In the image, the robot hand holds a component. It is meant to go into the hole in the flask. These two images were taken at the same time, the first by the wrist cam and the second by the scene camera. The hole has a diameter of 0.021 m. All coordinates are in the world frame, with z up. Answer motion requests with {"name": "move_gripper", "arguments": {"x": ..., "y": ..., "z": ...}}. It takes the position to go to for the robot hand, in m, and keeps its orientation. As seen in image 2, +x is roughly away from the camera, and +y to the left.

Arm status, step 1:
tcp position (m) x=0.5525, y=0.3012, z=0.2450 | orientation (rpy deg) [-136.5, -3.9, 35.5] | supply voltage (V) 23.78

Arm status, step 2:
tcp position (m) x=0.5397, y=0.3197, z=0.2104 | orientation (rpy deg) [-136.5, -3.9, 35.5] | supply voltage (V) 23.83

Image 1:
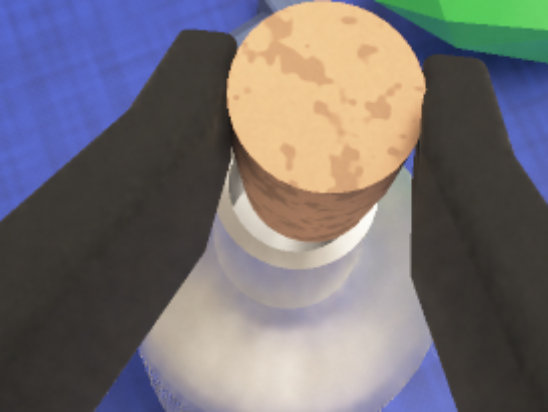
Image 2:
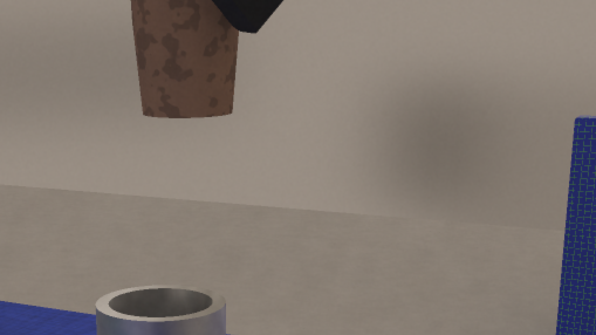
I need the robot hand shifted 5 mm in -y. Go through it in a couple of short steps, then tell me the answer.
Now at x=0.5397, y=0.3197, z=0.2104
Move by x=0.0000, y=-0.0050, z=0.0000
x: 0.5397 + 0.0000 = 0.5397
y: 0.3197 - 0.0050 = 0.3147
z: 0.2104 + 0.0000 = 0.2104
Answer: {"name": "move_gripper", "arguments": {"x": 0.5397, "y": 0.3147, "z": 0.2104}}
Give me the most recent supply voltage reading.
23.83 V
